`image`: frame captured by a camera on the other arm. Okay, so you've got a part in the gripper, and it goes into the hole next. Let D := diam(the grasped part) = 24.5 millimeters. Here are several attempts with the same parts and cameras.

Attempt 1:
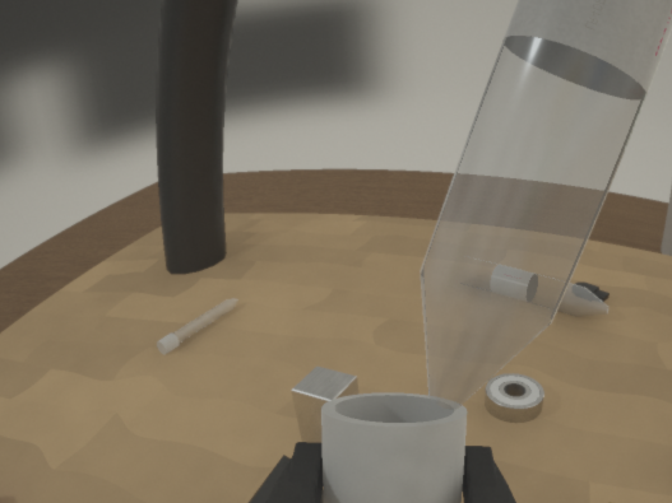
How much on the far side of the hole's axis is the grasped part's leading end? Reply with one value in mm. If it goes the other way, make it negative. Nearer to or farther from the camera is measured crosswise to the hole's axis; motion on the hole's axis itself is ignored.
-14.7
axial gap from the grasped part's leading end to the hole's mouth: 5.1 mm

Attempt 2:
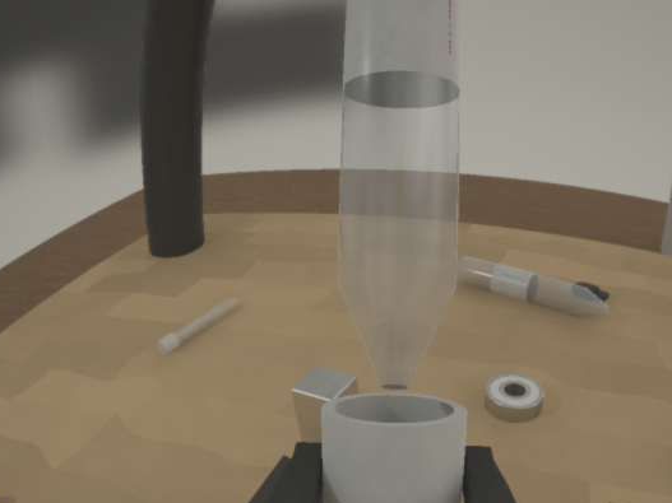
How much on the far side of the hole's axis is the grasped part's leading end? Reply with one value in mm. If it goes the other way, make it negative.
0.0
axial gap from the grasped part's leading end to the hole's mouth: 4.6 mm

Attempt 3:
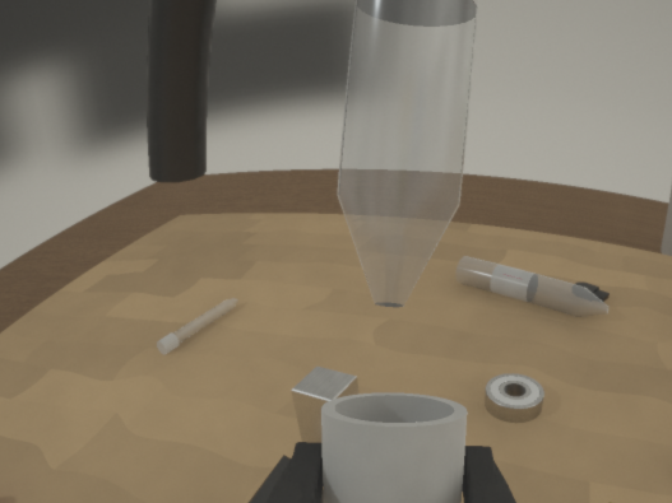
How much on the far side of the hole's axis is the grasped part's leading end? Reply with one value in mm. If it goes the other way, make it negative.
-1.4
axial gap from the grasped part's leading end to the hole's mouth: 22.3 mm

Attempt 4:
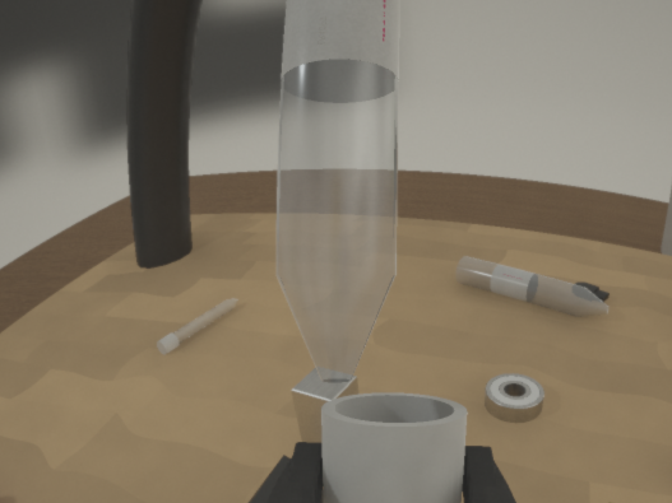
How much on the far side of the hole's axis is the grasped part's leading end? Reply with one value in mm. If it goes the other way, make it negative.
-3.1
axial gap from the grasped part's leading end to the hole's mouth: 6.4 mm
